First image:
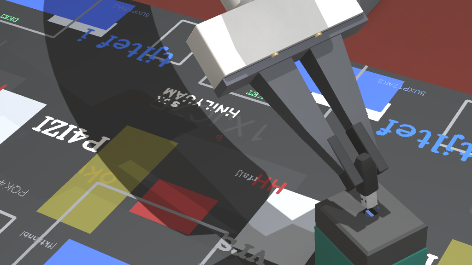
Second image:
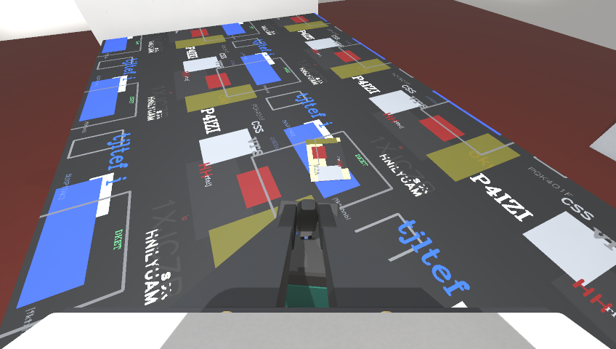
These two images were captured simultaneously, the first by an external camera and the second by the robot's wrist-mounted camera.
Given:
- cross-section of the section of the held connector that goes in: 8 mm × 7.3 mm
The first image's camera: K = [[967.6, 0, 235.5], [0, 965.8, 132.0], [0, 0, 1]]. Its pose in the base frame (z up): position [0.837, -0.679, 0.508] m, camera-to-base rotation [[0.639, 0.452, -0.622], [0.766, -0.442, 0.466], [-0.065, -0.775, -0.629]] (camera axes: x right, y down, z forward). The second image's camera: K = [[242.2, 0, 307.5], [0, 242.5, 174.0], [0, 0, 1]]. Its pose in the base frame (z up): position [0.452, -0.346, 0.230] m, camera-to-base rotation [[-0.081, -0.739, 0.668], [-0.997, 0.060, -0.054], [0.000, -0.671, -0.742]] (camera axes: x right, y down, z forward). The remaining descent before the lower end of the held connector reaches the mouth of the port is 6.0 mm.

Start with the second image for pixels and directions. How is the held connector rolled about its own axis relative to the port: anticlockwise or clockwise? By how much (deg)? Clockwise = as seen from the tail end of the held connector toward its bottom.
anticlockwise, 4°
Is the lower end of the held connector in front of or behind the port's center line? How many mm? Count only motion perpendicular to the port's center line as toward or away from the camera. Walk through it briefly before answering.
The second image: bottom at [306, 231], port at [306, 234]
The first image: bottom at [369, 204], port at [369, 212]
Let g be the gap along the axis, d the offset away from the second image's camera, and s the offset to the right in the second image
s ≈ -0.1 mm
In the second image it looks 2.1 mm out along the axis: 0.47 g + 0.88 d = 2.1
In the first image it looks 4.8 mm out along the axis: 0.72 g - 0.5 d - 0.48 s = 4.8
Solving: g = 6.0 mm, d = -0.8 mm
Answer: in front, 0.8 mm
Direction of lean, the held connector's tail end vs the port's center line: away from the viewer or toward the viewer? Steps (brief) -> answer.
If it were straight, the held connector would be seen about 29° from end-on
It's seen about 22° from end-on
Its tail end leans 29 - 22 = 7° toward the viewer, so its bottom points away from the viewer
Answer: toward
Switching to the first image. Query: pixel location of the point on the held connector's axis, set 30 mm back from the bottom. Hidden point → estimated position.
[364, 166]
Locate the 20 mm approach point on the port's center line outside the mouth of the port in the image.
[370, 188]
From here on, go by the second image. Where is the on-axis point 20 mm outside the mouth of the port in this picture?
[306, 218]
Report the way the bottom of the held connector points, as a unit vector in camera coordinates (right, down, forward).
[-0.04, 0.57, 0.82]
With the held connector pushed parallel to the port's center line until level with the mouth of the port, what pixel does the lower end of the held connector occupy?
[306, 235]
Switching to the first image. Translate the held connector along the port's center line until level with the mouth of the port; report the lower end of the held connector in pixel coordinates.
[368, 211]
